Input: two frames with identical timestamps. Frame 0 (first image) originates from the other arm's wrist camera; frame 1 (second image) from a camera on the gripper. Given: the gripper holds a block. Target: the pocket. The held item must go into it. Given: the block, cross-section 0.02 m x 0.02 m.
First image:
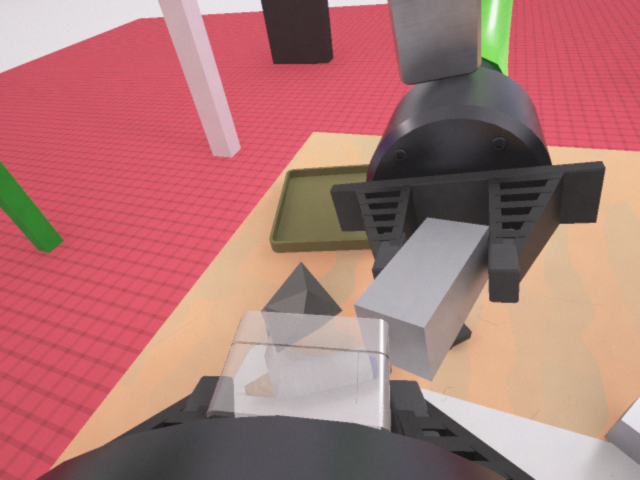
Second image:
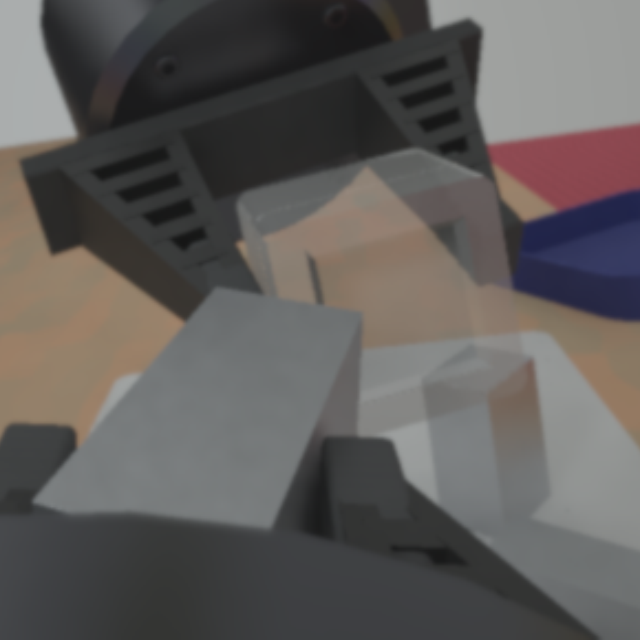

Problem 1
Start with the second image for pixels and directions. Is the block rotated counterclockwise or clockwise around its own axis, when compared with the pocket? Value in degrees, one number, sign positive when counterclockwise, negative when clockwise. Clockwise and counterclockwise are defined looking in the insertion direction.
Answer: -14
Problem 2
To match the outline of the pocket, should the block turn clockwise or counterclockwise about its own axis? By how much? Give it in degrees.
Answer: 14° counterclockwise
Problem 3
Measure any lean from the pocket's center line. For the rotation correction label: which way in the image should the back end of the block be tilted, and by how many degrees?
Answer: Right, 29°
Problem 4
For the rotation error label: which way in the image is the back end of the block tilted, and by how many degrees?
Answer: Left, 29°
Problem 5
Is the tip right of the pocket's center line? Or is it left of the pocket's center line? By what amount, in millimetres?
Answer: 19 mm left
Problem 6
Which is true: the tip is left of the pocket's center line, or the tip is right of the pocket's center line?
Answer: left
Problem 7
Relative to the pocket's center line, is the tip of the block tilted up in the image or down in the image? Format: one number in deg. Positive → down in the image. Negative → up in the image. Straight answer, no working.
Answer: -5
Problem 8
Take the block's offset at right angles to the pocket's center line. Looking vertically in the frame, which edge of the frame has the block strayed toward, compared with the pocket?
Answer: The bottom edge
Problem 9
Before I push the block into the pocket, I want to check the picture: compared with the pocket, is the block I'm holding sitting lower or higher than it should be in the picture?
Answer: lower
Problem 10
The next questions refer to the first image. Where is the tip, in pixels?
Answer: (392, 342)
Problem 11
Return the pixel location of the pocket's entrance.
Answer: (317, 357)
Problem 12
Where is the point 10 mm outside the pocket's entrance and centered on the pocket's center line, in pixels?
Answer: (321, 325)
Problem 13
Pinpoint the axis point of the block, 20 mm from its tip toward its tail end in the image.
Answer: (425, 294)
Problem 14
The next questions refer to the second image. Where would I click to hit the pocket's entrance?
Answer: (402, 314)
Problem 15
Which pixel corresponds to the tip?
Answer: (285, 367)
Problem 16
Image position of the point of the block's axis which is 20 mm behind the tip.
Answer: (237, 456)
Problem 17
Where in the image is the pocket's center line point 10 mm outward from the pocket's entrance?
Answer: (430, 341)
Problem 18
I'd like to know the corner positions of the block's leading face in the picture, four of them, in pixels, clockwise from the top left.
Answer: (216, 287), (363, 311), (356, 450), (215, 417)
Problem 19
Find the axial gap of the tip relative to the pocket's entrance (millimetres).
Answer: 6
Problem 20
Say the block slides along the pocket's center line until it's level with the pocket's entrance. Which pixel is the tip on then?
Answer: (275, 349)
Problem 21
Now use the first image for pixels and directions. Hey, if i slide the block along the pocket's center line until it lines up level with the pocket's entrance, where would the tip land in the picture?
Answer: (392, 363)
